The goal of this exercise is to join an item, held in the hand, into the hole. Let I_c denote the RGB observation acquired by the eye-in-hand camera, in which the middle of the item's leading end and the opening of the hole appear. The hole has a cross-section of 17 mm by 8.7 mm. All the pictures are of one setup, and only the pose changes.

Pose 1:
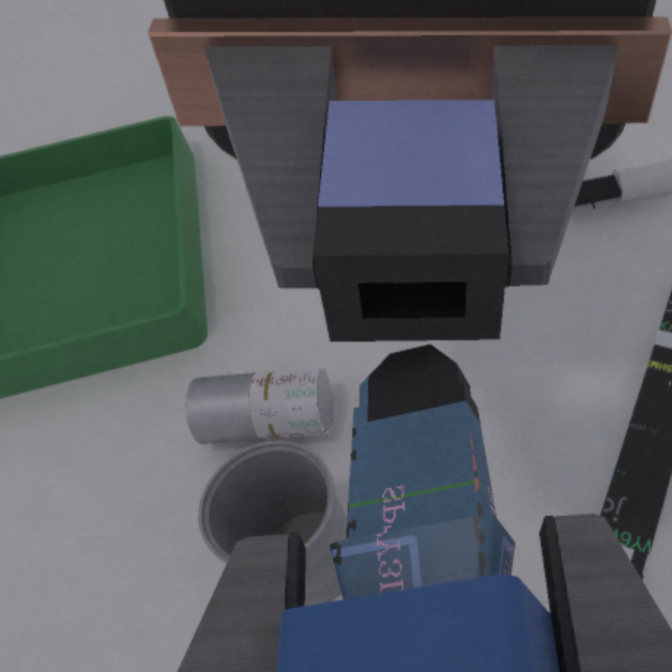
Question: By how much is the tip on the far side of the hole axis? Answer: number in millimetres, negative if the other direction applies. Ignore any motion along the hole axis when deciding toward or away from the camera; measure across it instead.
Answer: +0.8
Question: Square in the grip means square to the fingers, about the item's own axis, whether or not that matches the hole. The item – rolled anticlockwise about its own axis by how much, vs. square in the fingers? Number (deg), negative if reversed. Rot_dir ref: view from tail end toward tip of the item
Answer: +18
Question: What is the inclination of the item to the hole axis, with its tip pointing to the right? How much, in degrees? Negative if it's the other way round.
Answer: -3
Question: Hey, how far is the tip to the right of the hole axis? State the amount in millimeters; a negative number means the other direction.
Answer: +0.1
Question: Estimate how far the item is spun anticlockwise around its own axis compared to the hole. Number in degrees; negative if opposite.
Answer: +18
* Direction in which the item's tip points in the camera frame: [-0.08, -0.86, 0.51]

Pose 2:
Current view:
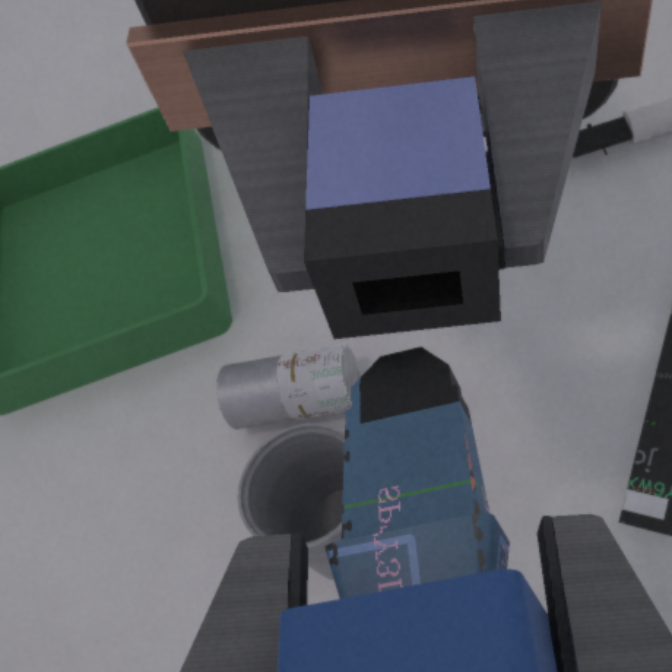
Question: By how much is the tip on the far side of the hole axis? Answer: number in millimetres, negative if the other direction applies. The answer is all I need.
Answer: +0.8
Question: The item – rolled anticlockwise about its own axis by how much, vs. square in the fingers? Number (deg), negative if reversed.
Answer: +15
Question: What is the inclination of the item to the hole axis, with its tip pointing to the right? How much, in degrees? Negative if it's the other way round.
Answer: -2
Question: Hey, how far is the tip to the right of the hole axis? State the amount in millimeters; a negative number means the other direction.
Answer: -1.4
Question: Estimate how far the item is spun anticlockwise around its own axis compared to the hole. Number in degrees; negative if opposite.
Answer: +10
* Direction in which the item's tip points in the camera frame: [-0.11, -0.84, 0.53]

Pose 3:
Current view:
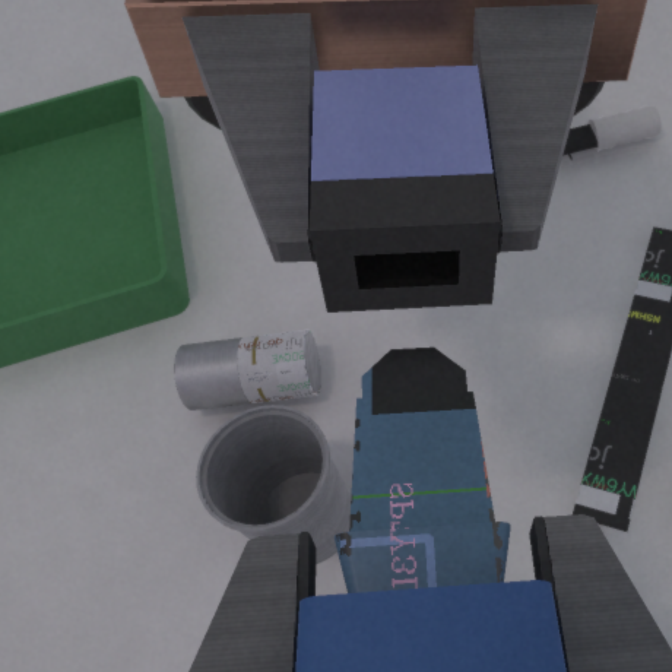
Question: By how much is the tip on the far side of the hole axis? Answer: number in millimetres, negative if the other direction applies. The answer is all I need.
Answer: 0.0
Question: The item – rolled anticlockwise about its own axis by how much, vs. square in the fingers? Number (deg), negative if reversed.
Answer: 0
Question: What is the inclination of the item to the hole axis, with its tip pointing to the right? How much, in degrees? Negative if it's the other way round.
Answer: 0
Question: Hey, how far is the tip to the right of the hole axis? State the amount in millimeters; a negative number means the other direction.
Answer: 0.0
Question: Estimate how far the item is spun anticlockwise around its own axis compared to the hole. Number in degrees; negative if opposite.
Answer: 0
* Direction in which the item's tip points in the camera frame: [-0.08, -0.86, 0.51]

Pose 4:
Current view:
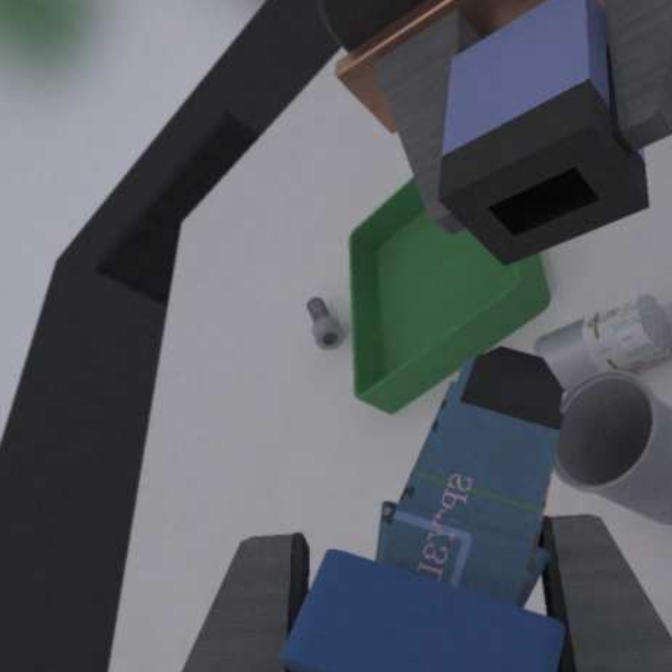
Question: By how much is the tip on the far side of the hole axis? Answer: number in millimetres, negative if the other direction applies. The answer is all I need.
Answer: +2.3
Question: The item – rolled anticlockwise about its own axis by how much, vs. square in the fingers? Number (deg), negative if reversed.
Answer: -1
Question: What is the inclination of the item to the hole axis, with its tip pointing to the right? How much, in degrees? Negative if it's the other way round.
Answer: +14
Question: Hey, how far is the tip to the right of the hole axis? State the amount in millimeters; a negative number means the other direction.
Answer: -3.3
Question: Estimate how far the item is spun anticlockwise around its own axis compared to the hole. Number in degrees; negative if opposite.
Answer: -39
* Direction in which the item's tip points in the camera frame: [0.29, -0.83, 0.48]

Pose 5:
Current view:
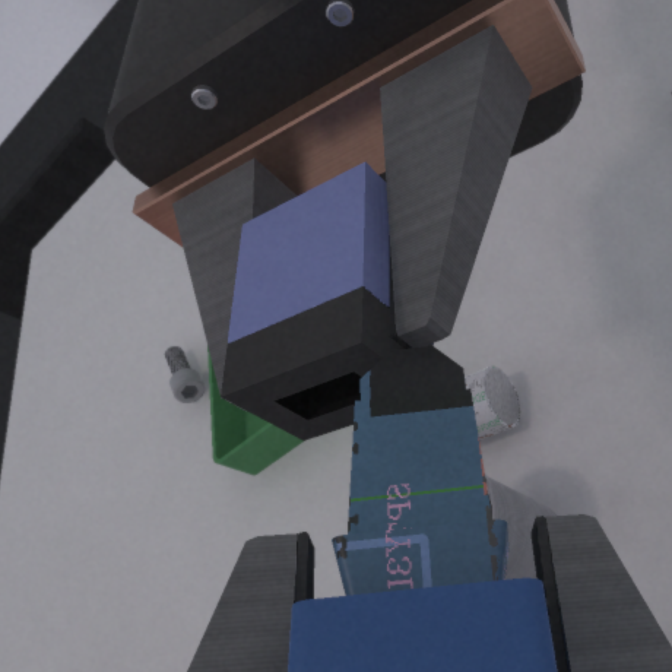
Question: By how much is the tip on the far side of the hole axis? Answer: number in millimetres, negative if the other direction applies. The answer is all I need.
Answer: -14.8
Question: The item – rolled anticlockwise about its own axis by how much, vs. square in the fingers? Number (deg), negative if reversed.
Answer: +6
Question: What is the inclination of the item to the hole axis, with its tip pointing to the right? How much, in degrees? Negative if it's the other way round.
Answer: -2
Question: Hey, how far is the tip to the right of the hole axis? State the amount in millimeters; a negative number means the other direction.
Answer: +13.3
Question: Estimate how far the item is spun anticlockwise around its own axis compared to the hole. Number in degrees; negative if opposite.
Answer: -26
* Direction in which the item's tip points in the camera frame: [-0.08, -0.86, 0.51]

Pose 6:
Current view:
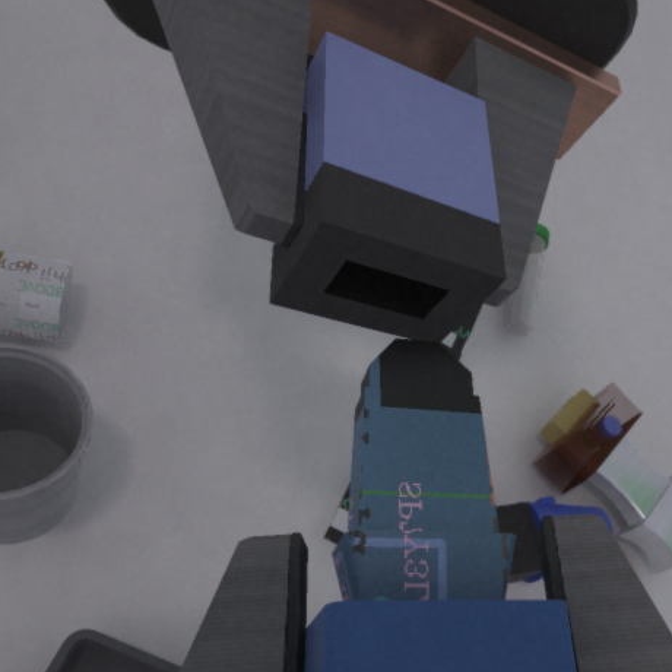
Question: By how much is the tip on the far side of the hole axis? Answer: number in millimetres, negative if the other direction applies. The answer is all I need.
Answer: +4.3
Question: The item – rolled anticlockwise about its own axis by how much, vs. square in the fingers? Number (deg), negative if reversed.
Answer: -16
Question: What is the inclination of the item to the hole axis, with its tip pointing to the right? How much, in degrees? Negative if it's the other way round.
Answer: 0
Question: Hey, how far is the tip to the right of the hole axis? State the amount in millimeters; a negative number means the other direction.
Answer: +3.8
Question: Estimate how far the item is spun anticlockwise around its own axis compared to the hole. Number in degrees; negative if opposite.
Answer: +14
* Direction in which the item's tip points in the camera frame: [-0.06, -0.90, 0.44]
